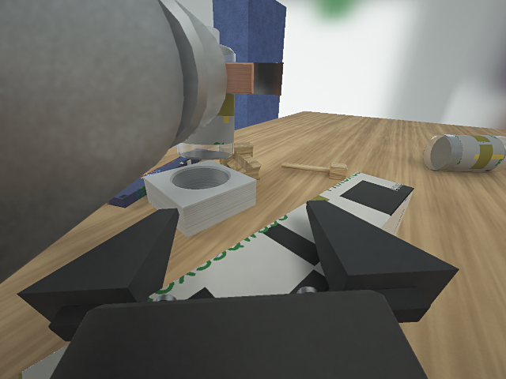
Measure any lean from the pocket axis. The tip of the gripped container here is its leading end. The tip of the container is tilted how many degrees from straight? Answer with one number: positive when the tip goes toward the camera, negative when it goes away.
+7°

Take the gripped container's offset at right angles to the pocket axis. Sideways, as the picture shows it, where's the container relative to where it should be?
Too far right

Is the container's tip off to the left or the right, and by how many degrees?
The left, 3°

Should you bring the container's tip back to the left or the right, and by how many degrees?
The right, 3°
